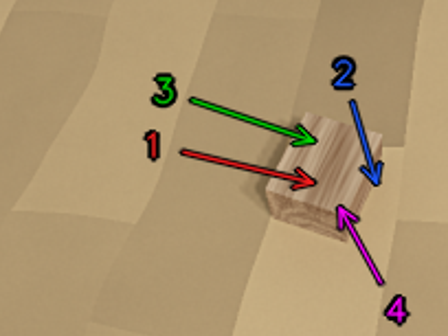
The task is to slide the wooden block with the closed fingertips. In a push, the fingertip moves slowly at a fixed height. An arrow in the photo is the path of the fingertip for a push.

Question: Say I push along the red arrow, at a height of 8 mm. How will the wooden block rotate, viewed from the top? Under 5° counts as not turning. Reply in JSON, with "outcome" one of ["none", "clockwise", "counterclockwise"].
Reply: {"outcome": "counterclockwise"}
